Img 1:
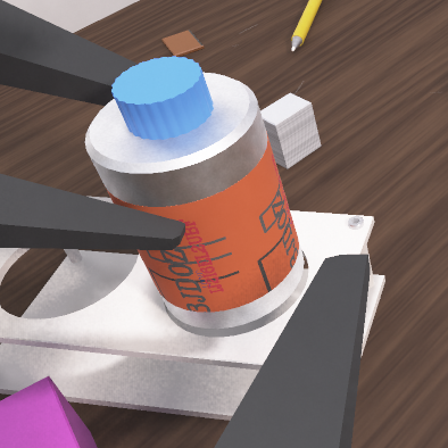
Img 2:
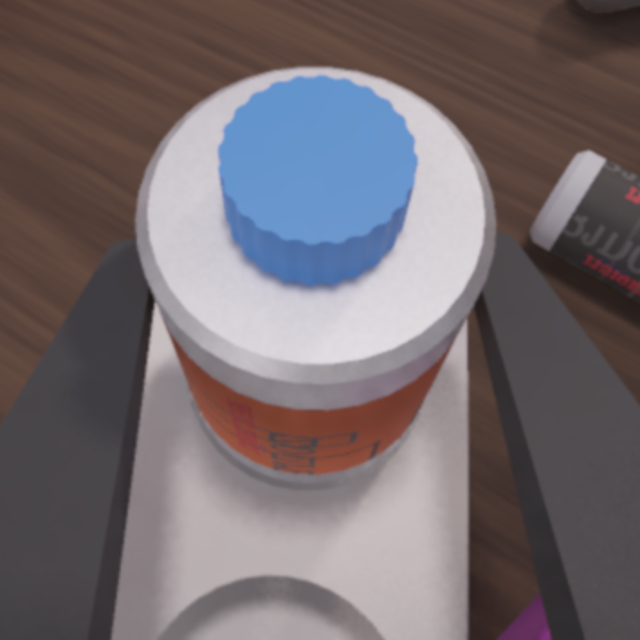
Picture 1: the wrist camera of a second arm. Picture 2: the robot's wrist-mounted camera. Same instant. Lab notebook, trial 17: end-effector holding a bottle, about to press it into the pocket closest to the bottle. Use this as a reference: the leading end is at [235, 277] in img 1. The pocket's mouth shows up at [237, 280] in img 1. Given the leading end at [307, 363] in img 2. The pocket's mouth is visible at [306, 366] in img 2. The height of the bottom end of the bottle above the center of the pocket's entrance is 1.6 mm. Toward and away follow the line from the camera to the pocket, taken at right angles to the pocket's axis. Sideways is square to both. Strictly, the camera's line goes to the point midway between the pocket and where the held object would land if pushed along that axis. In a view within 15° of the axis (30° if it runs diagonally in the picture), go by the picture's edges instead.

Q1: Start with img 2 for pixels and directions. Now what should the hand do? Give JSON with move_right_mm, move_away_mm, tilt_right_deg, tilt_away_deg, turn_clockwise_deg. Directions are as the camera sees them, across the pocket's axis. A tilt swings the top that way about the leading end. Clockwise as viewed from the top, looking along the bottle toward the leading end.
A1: {"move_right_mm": -0.2, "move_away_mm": 0.0, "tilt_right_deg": 0, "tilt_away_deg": 0, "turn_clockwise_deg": 0}
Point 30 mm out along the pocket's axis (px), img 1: [213, 219]
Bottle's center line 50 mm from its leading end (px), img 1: [192, 170]
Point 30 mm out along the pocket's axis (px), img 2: [308, 314]
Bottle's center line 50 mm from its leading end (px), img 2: [312, 266]
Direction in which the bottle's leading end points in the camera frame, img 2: [0.02, 0.48, 0.88]
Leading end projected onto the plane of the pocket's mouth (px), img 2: [307, 366]
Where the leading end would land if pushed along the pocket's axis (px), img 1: [236, 280]
